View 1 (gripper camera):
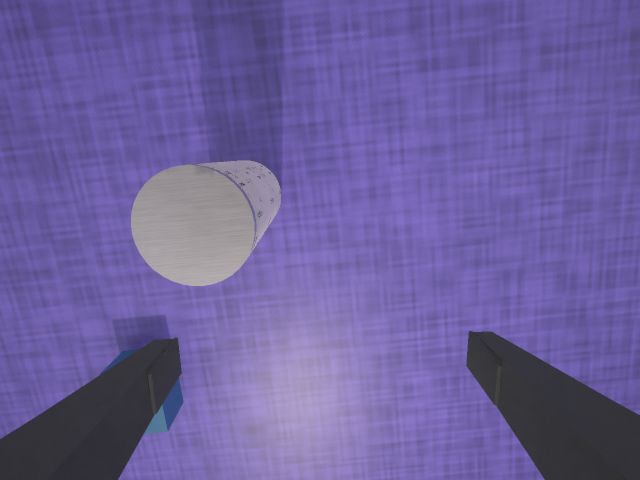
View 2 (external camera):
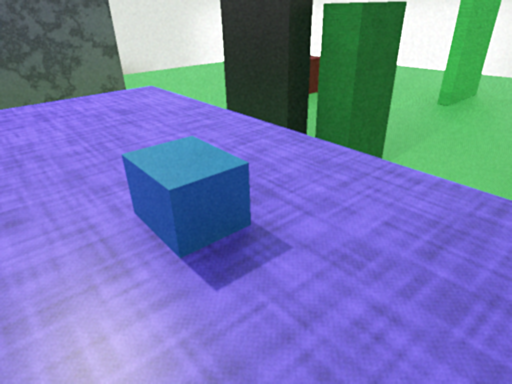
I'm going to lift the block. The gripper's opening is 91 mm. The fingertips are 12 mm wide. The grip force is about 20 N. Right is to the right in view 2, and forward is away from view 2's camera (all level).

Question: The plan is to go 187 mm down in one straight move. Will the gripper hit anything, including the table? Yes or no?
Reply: Yes
